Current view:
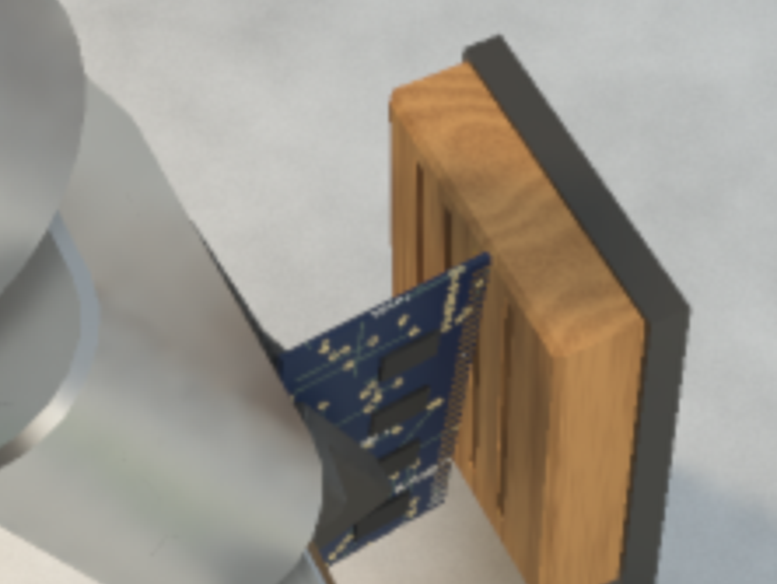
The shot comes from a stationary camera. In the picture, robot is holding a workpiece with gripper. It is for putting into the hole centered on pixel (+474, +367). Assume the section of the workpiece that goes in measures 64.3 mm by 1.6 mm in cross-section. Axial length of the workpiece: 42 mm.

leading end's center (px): (465, 382)
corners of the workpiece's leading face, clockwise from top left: (486, 254), (492, 261), (445, 498), (440, 492)
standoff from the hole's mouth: 0.0064 m
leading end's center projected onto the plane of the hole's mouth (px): (498, 368)
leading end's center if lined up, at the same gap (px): (442, 381)

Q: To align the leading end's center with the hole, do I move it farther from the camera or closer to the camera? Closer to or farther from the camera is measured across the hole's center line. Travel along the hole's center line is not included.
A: farther

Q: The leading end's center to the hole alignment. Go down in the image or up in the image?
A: up

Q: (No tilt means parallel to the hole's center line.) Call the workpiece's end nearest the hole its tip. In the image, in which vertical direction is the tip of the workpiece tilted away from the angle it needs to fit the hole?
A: Up

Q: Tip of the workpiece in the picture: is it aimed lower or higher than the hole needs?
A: higher

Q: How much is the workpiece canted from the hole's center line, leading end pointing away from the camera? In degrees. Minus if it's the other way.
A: 13.8

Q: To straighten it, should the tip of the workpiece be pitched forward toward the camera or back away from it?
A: The tip should be pitched forward toward the camera.
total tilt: 14.5 degrees
